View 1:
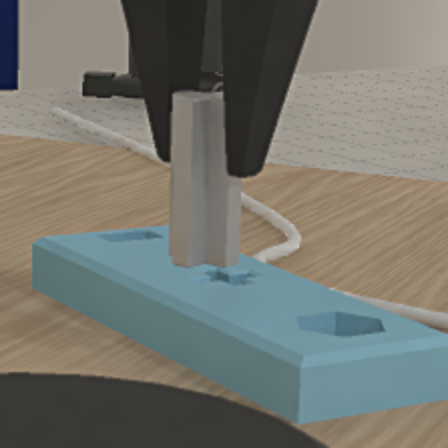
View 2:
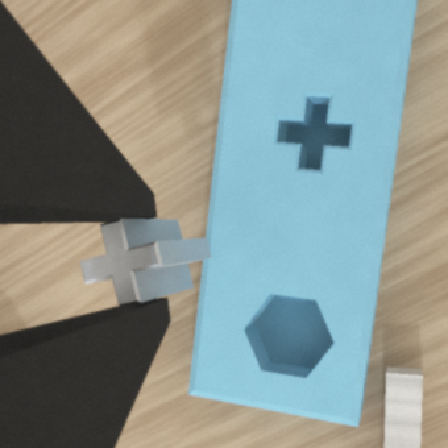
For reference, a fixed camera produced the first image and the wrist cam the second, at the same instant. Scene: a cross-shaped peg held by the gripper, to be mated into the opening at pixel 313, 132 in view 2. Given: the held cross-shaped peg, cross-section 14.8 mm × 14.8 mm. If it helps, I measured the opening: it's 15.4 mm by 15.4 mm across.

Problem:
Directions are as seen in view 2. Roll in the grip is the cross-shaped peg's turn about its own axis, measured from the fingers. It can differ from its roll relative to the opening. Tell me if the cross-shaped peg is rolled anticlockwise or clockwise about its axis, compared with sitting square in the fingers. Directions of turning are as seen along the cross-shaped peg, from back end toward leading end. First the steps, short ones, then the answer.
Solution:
Across its leading end, its midline runs from [169, 224] to [184, 287]
Square in the fingers, that would run from [172, 223] to [181, 287]
So it's rolled about 6° anticlockwise
Final answer: Anticlockwise
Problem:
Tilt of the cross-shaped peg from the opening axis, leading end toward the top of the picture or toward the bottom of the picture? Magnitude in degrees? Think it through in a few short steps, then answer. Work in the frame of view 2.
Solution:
Leading end at [177, 255]
30 mm back along its center line: [126, 262]
If it were straight, that would be at [126, 262]
The difference has a component of 0.0 px toward the top of the picture
At about 5.69 px/mm, that's 0.0 / 5.69 = 0.0 mm
Its back end leans asin(0.0 / 30) = 0° that way
Final answer: 0°
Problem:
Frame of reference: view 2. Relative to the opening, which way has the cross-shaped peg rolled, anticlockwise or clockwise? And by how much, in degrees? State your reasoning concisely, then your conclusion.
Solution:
Across its leading end, its midline runs from [169, 224] to [184, 287]
Matched to the opening, that would run from [180, 223] to [173, 287]
So it's rolled about 20° anticlockwise
Final answer: Anticlockwise, 20°
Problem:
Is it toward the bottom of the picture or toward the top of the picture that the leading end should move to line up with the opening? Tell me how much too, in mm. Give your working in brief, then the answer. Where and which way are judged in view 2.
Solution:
Leading end at [177, 255], opening at [313, 132]
Gap along the axis ≈ 12.0 mm
Pushed straight in, it lands at [192, 253]
Its miss has a component of 119.1 px toward the bottom of the picture
Scale that way ≈ 4.56 px/mm
Offset = 119.1 / 4.56 = 26.1 mm
Final answer: Up, 26.1 mm
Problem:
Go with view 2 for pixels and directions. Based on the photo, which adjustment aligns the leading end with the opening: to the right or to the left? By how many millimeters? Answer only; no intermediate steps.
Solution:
Right, 26.6 mm
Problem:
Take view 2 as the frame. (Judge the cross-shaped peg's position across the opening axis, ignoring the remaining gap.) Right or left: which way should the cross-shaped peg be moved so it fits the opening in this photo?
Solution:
right
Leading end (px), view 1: [203, 261]
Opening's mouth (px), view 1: [225, 276]
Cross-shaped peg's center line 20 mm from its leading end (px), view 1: [206, 163]
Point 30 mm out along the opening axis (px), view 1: [230, 143]
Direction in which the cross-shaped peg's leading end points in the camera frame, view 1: [-0.04, 0.98, 0.21]
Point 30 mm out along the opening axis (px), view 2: [291, 113]
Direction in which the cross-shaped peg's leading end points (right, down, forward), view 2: [0.34, -0.06, 0.94]
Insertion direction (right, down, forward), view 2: [0.34, -0.06, 0.94]
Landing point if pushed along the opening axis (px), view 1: [201, 318]
